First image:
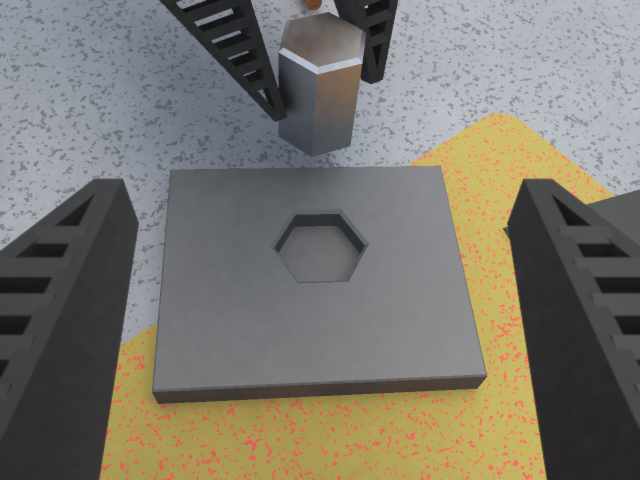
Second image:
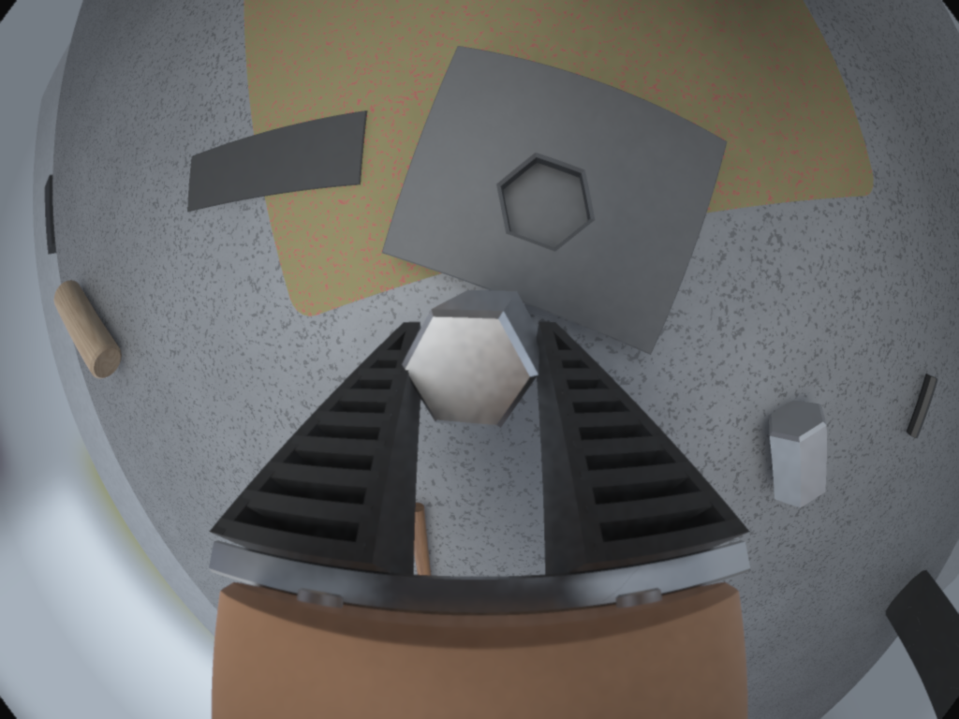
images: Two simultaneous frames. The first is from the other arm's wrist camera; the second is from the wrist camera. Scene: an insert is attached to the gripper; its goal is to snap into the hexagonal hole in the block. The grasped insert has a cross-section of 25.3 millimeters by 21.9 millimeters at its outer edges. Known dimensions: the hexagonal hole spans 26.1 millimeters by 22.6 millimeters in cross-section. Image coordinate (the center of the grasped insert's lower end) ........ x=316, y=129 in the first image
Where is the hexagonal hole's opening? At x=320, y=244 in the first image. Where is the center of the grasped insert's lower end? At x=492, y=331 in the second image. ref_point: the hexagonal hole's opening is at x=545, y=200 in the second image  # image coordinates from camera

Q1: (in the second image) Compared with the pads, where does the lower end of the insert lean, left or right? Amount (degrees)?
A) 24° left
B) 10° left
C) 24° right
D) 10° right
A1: D
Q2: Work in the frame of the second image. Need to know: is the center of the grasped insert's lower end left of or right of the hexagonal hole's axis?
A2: left
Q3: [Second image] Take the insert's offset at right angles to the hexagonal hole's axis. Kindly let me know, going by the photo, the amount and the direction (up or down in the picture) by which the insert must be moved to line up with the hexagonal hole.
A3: Up, 35.2 mm
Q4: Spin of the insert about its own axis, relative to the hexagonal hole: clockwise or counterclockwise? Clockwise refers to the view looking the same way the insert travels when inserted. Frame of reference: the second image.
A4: counterclockwise
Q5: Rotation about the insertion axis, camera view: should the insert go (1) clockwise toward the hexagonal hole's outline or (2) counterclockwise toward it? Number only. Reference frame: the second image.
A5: 1
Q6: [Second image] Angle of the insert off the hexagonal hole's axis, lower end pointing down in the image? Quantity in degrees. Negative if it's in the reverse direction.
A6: -1
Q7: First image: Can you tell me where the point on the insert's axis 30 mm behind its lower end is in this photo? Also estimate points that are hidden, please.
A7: x=322, y=50
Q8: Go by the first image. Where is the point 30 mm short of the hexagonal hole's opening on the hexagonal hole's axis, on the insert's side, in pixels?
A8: x=327, y=179
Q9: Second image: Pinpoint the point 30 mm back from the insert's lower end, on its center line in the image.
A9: x=469, y=365
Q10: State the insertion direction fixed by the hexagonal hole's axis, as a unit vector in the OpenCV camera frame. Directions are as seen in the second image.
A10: [0.17, -0.28, 0.95]
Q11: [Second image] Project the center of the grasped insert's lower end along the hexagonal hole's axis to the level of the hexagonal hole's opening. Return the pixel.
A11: x=495, y=326
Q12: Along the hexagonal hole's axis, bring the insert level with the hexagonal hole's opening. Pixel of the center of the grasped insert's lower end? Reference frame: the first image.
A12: x=315, y=144
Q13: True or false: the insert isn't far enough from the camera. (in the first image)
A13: False
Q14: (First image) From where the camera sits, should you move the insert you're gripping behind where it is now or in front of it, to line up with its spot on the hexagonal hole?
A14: In front
